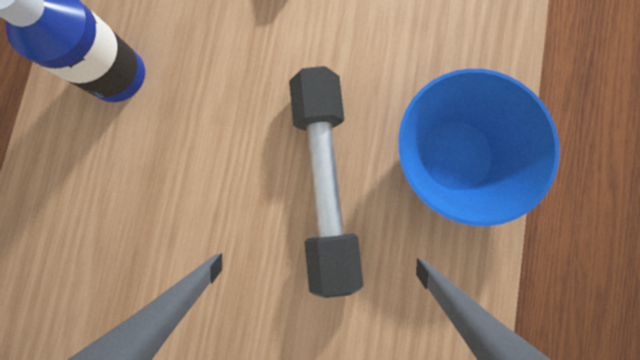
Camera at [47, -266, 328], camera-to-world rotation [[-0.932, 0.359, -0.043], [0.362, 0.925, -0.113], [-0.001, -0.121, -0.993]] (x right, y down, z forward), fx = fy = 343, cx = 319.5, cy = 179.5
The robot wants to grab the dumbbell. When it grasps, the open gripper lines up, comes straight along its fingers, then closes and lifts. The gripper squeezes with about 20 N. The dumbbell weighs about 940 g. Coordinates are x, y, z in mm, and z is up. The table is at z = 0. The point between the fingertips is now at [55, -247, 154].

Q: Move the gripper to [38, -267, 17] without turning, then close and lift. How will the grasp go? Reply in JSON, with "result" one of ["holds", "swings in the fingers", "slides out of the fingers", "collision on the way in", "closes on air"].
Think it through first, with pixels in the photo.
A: Open fingertips: [275, 215] and [382, 217]
Their height above the table: 17 mm
Way in: clear.
The fingers overlap it by 18 mm from their tips.
Width at the pads: 24 mm
Once gripped, the pads press on it about 5° from head-on.
Weight: about 940 g
Center of mass: [324, 179]
That's more twist than the pads can resist.
Answer: {"result": "swings in the fingers"}

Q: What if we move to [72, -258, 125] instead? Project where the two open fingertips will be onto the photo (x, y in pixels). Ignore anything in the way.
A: [202, 248] and [367, 252]

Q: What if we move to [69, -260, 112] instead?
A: [213, 241] and [367, 245]

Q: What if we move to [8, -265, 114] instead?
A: [302, 198] and [456, 202]

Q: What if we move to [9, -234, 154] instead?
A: [317, 251] and [511, 255]
